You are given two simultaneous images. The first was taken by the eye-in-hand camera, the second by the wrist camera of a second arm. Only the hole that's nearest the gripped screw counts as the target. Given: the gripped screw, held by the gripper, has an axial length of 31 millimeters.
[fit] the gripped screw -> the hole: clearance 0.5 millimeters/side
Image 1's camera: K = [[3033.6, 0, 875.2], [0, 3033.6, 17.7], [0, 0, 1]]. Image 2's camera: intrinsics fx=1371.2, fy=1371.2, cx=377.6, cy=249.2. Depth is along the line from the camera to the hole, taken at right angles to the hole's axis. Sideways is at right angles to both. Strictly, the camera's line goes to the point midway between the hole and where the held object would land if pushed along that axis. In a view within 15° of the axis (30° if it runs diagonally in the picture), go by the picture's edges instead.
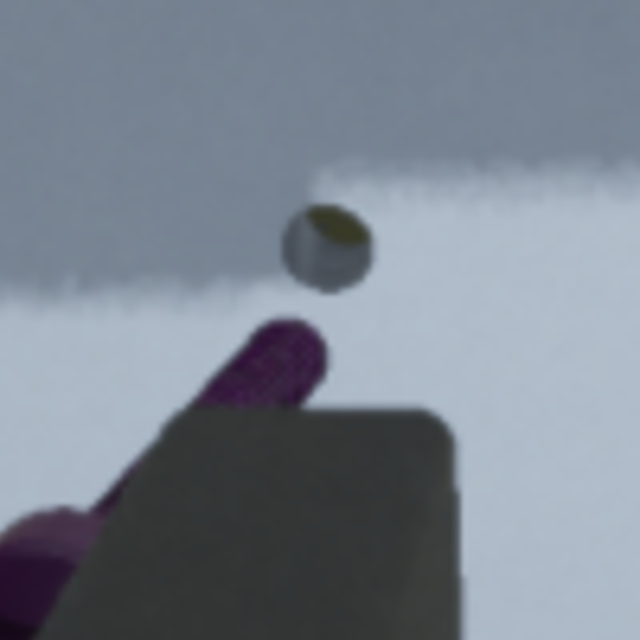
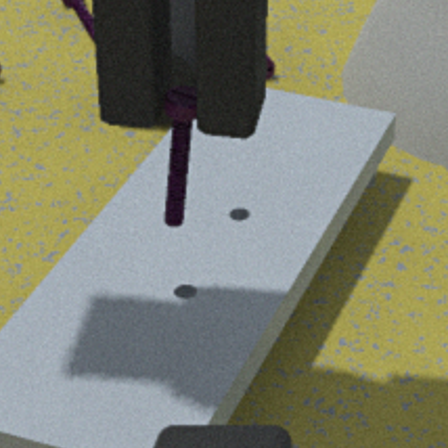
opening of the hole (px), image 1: (328, 249)
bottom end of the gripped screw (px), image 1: (290, 354)
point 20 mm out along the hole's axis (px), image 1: (264, 393)
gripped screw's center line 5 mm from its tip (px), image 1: (257, 392)
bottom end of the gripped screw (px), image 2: (173, 221)
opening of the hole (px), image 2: (185, 291)
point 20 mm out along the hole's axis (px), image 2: (180, 215)
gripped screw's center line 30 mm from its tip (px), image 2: (184, 99)
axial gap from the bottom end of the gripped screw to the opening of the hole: 19.3 mm
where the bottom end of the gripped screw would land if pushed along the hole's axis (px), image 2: (178, 295)
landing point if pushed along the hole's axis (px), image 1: (348, 219)
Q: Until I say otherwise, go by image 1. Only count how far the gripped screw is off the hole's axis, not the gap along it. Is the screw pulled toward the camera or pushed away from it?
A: pulled
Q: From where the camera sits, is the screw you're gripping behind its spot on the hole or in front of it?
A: In front
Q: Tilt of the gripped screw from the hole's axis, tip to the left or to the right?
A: right
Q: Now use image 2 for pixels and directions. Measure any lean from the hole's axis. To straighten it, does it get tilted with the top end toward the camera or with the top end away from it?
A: Top away
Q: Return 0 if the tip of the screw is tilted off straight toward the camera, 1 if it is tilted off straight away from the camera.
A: 1
